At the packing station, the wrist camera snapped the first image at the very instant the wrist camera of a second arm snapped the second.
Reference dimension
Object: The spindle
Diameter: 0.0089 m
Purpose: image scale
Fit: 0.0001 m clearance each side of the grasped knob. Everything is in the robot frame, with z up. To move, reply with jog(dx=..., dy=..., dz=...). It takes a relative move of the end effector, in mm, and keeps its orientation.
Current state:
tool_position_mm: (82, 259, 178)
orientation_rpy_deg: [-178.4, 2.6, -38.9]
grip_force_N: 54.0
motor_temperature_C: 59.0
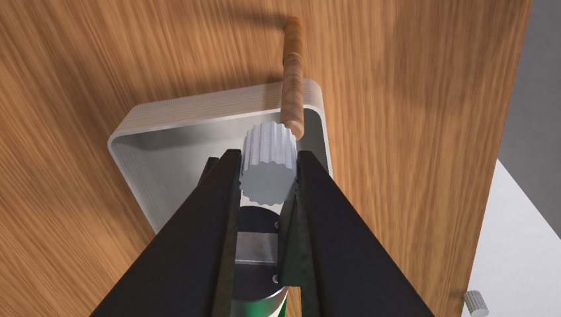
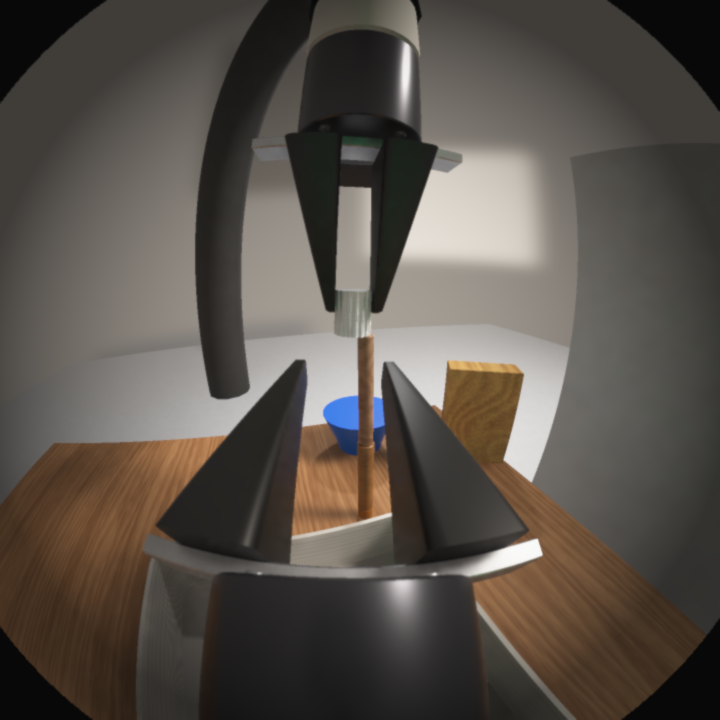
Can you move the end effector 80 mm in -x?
jog(dx=-80, dy=0, dz=0)

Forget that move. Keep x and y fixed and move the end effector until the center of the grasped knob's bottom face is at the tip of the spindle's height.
jog(dx=0, dy=0, dz=-1)
